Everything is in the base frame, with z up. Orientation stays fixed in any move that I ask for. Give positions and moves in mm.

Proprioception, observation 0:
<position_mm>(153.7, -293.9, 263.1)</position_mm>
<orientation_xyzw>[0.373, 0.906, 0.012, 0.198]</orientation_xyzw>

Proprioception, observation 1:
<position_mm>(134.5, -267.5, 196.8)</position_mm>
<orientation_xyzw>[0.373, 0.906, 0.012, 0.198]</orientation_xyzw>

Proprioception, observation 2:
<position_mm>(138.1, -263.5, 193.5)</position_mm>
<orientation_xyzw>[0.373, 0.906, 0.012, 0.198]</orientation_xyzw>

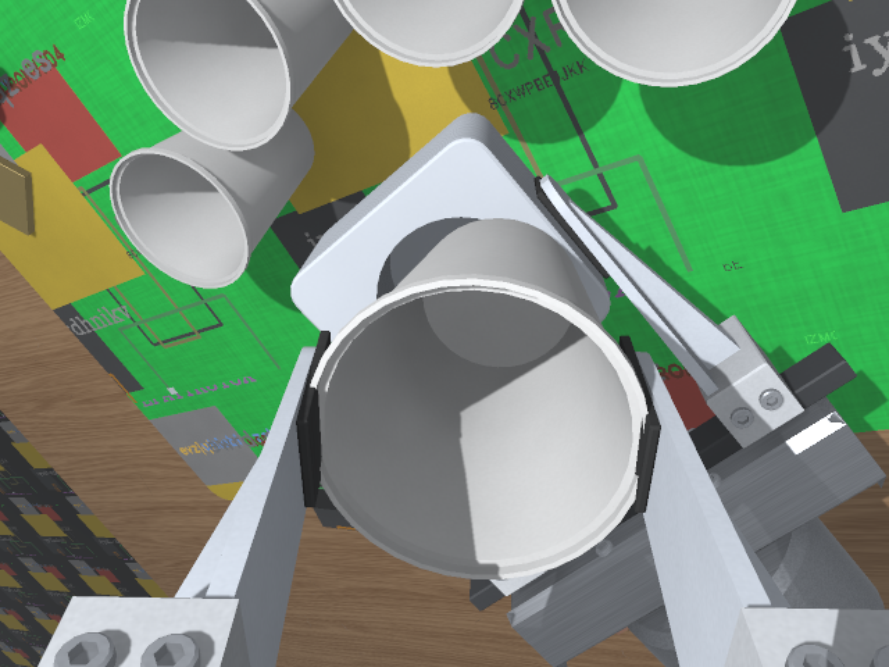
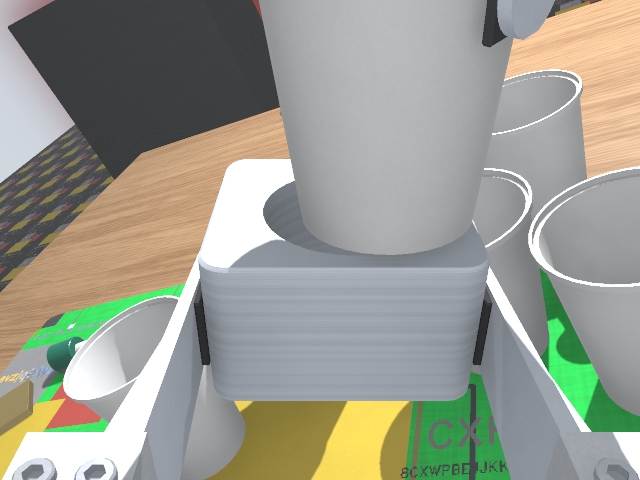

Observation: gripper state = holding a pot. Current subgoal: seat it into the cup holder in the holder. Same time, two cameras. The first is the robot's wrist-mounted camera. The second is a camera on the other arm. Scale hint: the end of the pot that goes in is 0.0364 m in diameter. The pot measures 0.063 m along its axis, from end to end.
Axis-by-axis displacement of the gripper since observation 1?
(3.6, 4.0, -3.3)

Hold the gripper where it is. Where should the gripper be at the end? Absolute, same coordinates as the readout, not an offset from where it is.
(138.1, -263.5, 193.5)
